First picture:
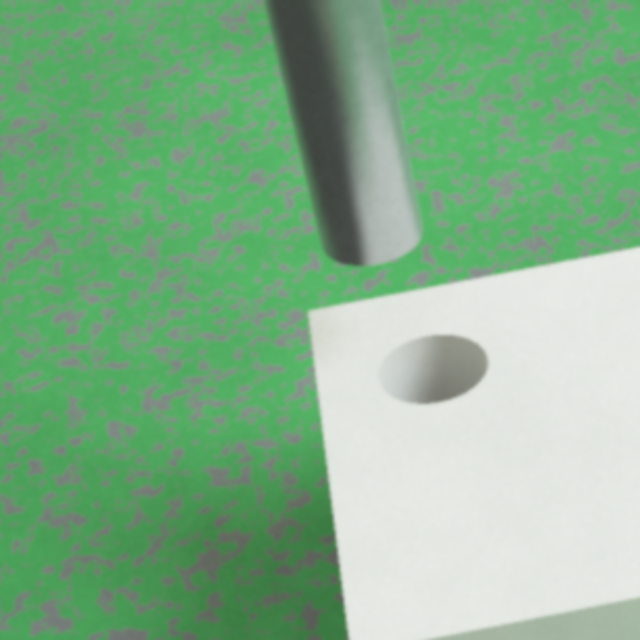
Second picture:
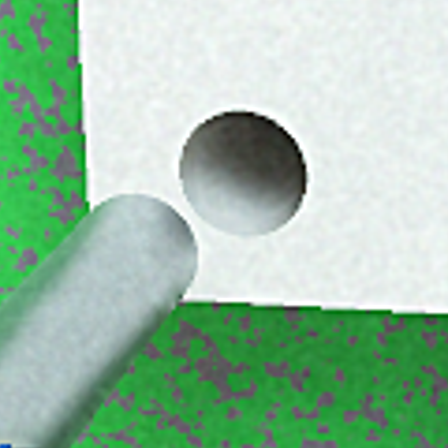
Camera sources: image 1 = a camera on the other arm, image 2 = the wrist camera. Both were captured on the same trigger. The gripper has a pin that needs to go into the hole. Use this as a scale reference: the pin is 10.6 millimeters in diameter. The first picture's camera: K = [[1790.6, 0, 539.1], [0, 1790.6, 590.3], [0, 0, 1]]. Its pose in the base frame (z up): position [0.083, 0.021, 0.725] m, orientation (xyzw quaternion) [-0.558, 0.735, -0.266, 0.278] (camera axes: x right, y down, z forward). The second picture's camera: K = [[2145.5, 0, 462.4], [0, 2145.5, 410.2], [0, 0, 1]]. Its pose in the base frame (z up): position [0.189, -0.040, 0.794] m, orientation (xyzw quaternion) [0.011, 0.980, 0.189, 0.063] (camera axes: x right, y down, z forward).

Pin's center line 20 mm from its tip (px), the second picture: [70, 331]
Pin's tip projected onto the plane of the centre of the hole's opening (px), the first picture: [393, 339]
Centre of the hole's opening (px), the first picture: [433, 368]
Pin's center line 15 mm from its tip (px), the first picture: [344, 105]
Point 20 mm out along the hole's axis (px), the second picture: [190, 240]

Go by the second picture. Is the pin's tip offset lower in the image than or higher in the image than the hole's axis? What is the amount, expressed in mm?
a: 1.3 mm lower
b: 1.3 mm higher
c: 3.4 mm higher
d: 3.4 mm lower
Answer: d

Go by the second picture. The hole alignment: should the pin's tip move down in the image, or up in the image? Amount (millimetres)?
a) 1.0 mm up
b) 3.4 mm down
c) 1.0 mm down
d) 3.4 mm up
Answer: d
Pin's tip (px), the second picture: [137, 252]
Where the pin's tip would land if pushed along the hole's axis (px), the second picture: [175, 208]

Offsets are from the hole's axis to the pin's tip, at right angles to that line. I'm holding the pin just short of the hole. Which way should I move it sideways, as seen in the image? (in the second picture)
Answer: Right.

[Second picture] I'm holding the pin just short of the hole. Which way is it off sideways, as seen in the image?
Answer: Left.
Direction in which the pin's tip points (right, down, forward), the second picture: [0.12, -0.37, 0.92]
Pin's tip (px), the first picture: [371, 235]
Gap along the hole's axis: 13.2 mm
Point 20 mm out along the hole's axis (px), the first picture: [401, 206]
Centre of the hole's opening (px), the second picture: [243, 174]
